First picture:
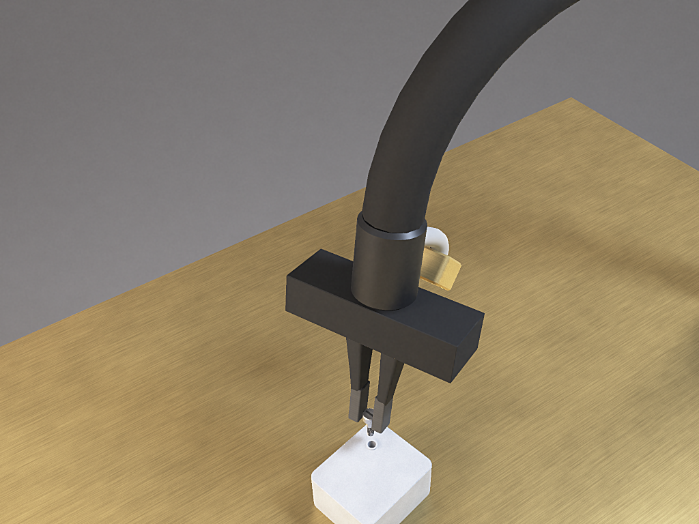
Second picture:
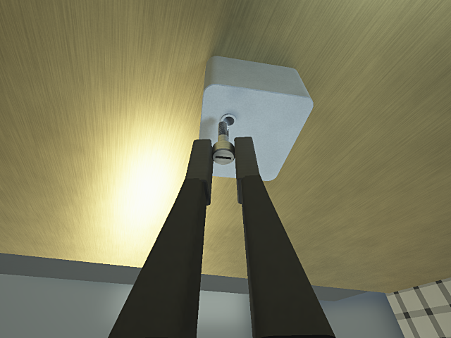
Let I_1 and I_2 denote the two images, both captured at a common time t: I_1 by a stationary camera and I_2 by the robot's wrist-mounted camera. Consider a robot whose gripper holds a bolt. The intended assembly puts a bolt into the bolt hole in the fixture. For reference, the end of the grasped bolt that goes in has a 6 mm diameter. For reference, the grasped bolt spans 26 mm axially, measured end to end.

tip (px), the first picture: x=370, y=433
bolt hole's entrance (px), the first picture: x=371, y=444
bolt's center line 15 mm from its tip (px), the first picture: x=370, y=422
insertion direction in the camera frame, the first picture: [0.03, 0.73, 0.68]
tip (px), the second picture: x=223, y=125
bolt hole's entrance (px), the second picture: x=228, y=121
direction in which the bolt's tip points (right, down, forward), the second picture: [0.00, -0.75, 0.66]
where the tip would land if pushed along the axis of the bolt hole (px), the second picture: x=223, y=116
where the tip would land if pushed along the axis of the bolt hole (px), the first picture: x=370, y=439

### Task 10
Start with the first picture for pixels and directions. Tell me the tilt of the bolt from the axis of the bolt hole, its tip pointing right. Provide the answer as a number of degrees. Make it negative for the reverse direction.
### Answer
0.3

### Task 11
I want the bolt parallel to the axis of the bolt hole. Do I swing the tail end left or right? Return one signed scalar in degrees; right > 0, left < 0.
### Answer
0.3

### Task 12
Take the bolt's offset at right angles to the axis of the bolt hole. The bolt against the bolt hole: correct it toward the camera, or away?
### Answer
toward the camera

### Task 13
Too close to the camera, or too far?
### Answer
Too far.
